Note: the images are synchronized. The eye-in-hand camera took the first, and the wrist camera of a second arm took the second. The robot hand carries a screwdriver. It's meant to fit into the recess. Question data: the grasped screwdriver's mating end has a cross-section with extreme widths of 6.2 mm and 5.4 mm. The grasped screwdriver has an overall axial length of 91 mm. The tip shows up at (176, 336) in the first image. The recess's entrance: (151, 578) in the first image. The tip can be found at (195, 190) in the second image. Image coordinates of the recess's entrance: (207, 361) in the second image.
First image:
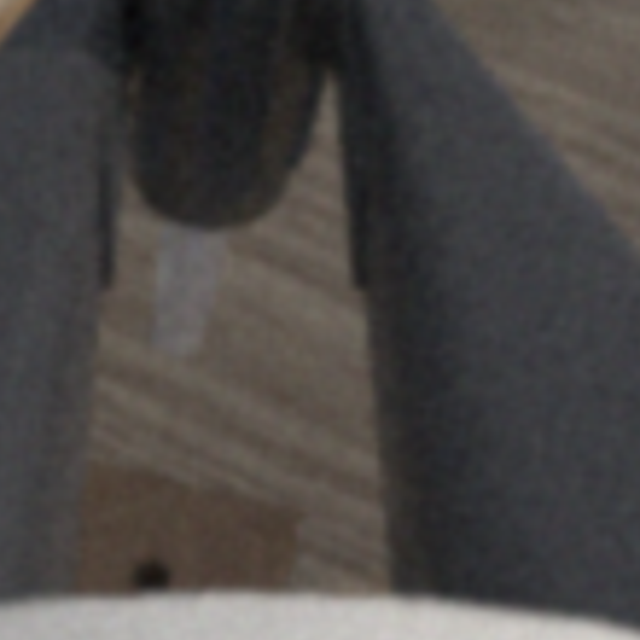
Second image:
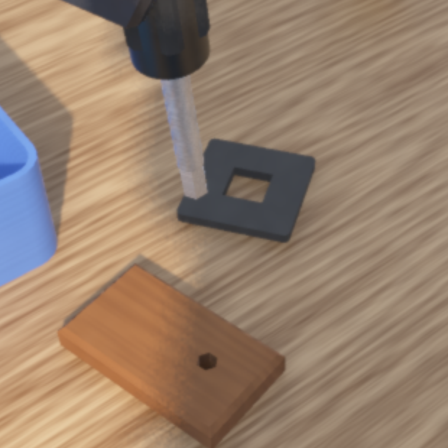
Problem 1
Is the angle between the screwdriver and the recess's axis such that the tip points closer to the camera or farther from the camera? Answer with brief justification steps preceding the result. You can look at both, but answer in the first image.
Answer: Tip at (176, 336)
50 mm back along its center line: (215, 121)
If it were straight, that would be at (163, 109)
The difference has a component of 14.6 px closer to the camera
At about 9.09 px/mm, that's 14.6 / 9.09 = 1.6 mm
Its top leans asin(1.6 / 50) = 2° that way, so its tip points farther from the camera
=> farther

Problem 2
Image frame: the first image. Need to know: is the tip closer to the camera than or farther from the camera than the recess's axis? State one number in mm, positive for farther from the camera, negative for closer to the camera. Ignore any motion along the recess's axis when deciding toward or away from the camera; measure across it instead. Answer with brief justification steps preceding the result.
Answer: The first image: tip at (176, 336), recess at (151, 578)
The second image: tip at (195, 190), recess at (207, 361)
Let g be the gap along the axis, d the offset away from the first image's camera, and s the offset to the right in the first image
s ≈ 5.7 mm
In the first image it looks 27.6 mm out along the axis: 0.31 g + 0.95 d - 0.03 s = 27.6
In the second image it looks 40.4 mm out along the axis: 0.58 g - 0.33 d - 0.75 s = 40.4
Solving: g = 79.0 mm, d = 3.5 mm
=> +3.5

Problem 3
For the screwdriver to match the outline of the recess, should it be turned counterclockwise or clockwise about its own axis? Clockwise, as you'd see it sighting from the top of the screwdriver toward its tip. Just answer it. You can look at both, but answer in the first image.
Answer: clockwise

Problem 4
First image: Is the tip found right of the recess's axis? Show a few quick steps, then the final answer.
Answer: Tip at (176, 336), recess at (151, 578)
Gap along the axis ≈ 79.0 mm
Pushed straight in, it lands at (189, 555)
Its miss has a component of 38.9 px right
Scale that way ≈ 6.84 px/mm
Offset = 38.9 / 6.84 = 5.7 mm
=> yes

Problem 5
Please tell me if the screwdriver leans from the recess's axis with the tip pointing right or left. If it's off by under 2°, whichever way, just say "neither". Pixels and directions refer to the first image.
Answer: left

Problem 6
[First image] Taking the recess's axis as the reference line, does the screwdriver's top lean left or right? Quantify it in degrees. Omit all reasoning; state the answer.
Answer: right, 5°
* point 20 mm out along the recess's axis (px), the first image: (146, 534)
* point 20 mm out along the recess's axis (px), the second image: (203, 320)
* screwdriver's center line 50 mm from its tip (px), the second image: (165, 26)
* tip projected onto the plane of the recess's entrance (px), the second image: (210, 379)
